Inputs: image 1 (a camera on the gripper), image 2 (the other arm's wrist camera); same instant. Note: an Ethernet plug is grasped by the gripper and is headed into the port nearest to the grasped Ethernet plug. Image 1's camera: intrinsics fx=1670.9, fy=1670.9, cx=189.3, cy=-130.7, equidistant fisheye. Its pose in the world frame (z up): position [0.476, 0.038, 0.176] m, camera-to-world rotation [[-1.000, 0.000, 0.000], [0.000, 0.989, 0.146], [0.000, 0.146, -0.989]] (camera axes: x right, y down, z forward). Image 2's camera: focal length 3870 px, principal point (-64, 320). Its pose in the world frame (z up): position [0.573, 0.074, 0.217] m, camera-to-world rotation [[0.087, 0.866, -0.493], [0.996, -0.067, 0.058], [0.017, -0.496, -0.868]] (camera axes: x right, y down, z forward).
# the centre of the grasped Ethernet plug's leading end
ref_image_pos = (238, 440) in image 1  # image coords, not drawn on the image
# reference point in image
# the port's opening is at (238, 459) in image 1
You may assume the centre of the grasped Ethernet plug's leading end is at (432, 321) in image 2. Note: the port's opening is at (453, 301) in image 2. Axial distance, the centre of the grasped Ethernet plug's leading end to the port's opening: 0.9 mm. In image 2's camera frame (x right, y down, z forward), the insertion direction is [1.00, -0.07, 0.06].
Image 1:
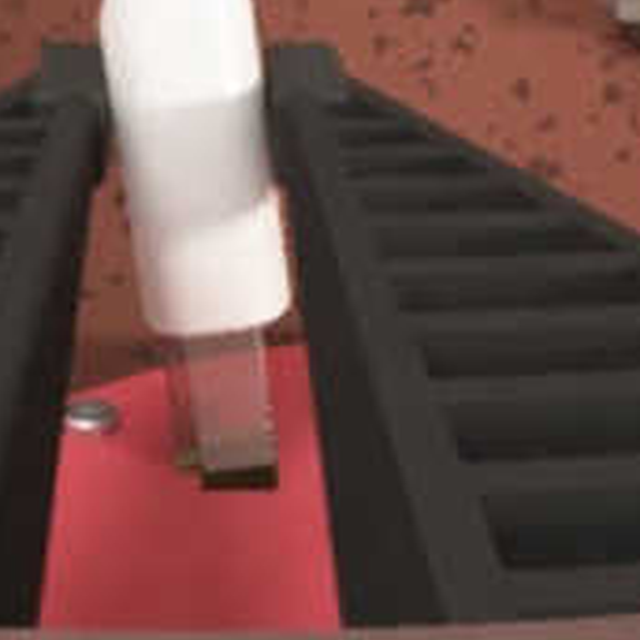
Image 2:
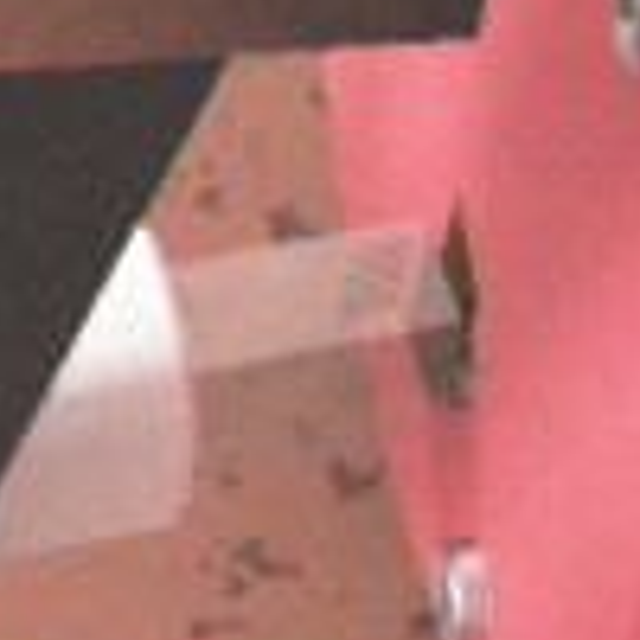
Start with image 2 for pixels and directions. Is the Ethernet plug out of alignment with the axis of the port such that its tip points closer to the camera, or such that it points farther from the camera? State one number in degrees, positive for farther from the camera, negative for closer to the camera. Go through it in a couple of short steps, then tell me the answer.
If it were straight, the Ethernet plug would be seen about 79° from end-on
It's seen about 76° from end-on
Its tail end leans 79 - 76 = 3° closer to the camera, so its tip points farther from the camera
So: 3
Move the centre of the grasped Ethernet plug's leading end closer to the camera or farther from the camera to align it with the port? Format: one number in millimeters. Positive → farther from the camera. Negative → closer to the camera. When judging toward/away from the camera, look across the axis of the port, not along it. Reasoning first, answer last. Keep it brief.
Image 2: tip at (432, 321), port at (453, 301)
Image 1: tip at (238, 440), port at (238, 459)
Let g be the gap along the axis, d the offset away from image 2's camera, and s the offset downward in image 2
s ≈ 1.0 mm
In image 2 it looks 1.2 mm out along the axis: 0.98 g + 0.19 d = 1.2
In image 1 it looks -0.1 mm across the axis (right is positive): 0.46 d - 0.89 s = -0.1
Solving: g = 0.9 mm, d = 1.7 mm
So: -1.7
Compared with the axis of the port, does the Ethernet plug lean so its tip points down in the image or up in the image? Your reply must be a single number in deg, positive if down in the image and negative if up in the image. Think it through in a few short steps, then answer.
Tip at (432, 321)
20 mm back along its center line: (74, 391)
If it were straight, that would be at (65, 346)
The difference has a component of 45.3 px down in the image
At about 18.61 px/mm, that's 45.3 / 18.61 = 2.4 mm
Its tail end leans asin(2.4 / 20) = 7° that way, so its tip points up in the image
So: -7
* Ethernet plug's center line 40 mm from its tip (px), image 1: (179, 34)
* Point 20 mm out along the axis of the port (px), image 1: (241, 263)
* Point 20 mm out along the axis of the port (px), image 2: (83, 326)
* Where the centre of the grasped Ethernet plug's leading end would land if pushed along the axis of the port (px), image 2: (448, 320)
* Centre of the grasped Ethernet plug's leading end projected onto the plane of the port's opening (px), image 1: (238, 448)
